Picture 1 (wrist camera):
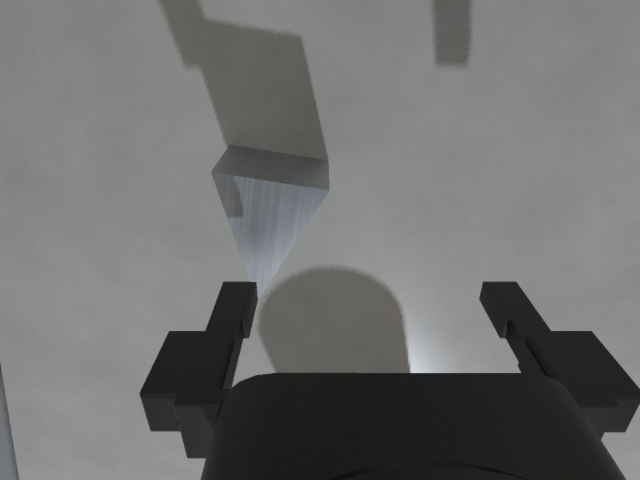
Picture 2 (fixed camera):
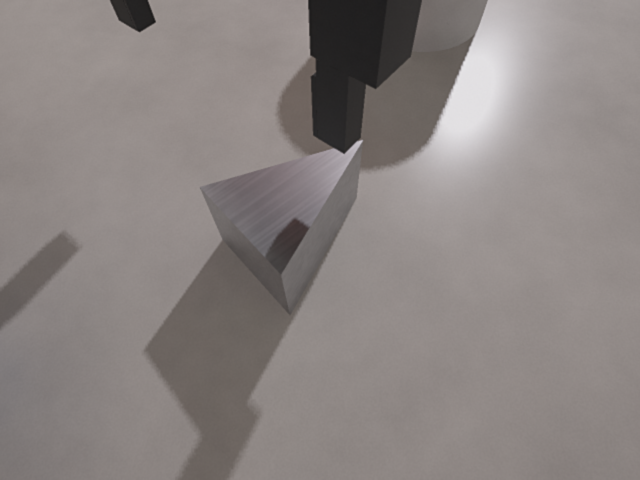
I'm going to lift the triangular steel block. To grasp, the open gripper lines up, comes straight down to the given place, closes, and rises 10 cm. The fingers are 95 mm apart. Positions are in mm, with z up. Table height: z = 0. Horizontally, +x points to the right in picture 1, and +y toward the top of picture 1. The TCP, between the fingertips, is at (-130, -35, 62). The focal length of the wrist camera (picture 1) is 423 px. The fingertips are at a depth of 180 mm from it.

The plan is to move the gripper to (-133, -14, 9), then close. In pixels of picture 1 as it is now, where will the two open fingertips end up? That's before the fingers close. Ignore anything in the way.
(261, 196) and (447, 196)

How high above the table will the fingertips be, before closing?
9 mm

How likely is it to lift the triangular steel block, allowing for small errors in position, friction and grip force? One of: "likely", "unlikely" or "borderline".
unlikely
